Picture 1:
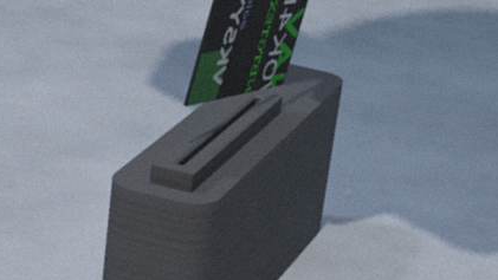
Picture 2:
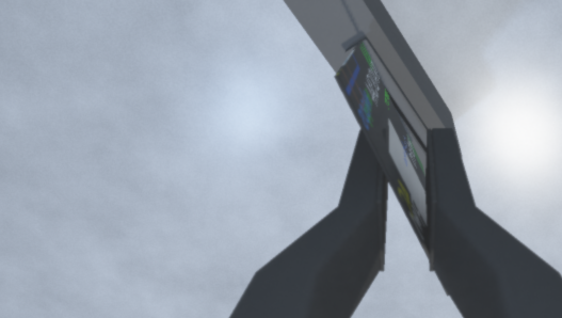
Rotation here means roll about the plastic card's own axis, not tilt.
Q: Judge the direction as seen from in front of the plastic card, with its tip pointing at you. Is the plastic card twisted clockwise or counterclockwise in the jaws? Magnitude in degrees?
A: 25° clockwise
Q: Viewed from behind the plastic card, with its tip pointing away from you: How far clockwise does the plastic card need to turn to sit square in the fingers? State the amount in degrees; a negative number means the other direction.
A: 25
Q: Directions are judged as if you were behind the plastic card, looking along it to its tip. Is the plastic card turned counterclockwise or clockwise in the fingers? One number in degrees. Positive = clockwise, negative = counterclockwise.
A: -25
